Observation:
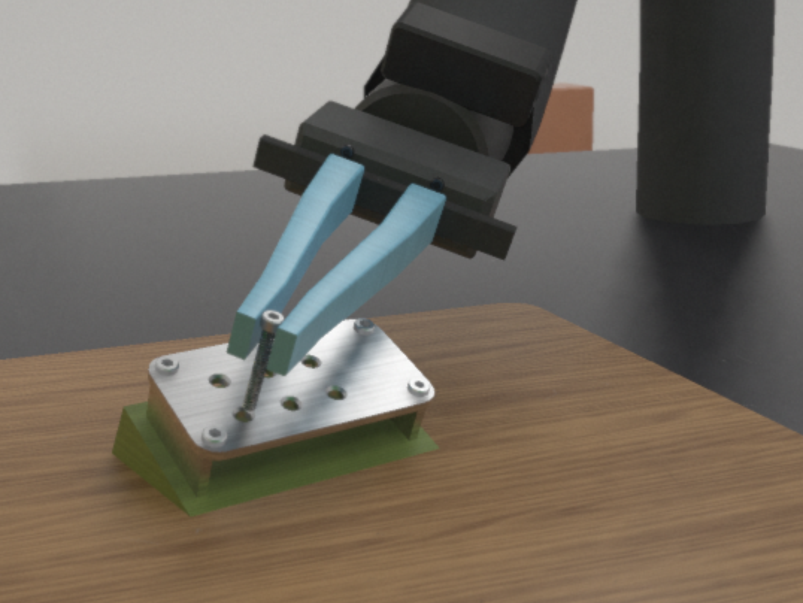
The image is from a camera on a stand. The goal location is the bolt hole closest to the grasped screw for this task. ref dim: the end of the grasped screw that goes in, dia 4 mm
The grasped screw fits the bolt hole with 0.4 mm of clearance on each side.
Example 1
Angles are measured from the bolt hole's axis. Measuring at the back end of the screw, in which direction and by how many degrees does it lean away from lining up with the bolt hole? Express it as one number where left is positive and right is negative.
-3.4°

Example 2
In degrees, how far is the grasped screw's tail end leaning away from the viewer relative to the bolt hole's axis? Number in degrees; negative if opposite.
+5.4

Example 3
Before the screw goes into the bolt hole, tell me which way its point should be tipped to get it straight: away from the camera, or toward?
Away

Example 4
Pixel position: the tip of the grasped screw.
(248, 407)

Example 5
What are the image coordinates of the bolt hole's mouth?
(243, 414)

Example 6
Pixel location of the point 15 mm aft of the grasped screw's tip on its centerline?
(260, 362)

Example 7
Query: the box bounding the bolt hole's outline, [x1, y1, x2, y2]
[235, 408, 252, 420]

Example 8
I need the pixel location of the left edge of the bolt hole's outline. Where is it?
(235, 412)

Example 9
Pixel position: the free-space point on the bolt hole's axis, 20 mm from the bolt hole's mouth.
(254, 357)

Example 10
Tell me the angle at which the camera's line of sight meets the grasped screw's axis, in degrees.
55.8

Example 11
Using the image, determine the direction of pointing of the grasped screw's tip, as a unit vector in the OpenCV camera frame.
[-0.25, 0.86, 0.45]

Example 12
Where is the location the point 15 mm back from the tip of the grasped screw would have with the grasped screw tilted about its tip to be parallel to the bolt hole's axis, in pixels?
(257, 365)

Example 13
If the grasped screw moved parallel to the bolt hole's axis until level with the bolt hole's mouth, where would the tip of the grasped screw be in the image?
(247, 415)

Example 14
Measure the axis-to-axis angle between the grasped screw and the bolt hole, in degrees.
6.4
